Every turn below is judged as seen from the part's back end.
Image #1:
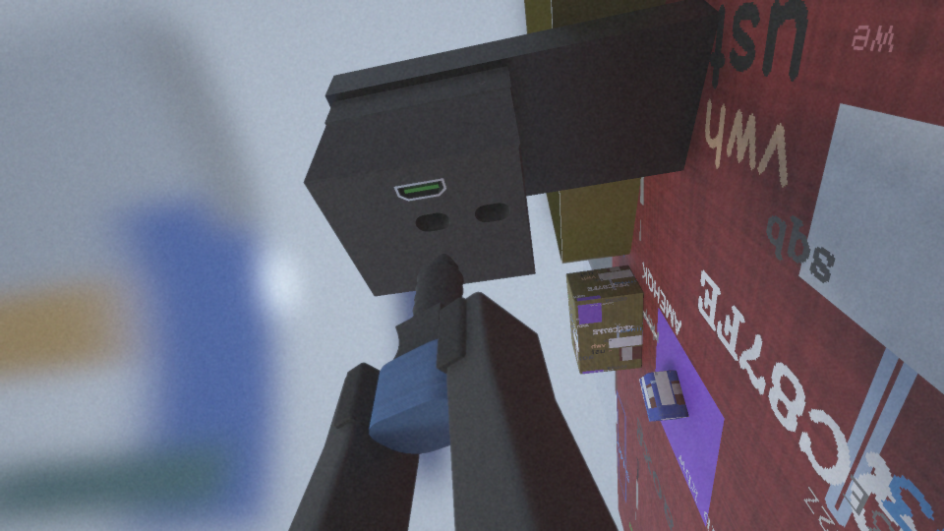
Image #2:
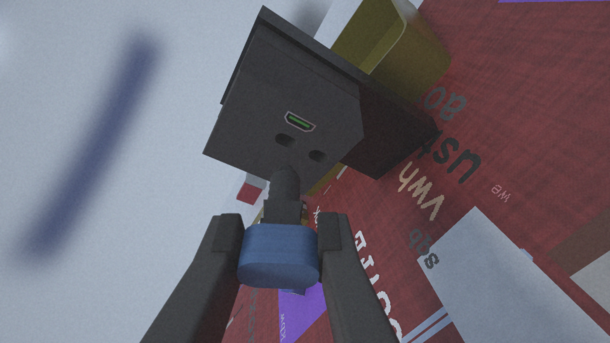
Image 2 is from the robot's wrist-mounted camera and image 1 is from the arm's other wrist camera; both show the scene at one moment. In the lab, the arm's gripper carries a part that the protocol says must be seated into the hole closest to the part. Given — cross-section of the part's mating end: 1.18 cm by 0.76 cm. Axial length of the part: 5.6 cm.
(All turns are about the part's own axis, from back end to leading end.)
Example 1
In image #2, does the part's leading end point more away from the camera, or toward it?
away
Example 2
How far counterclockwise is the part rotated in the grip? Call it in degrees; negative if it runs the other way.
-6
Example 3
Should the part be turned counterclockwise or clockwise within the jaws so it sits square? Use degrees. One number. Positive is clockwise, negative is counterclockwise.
-6
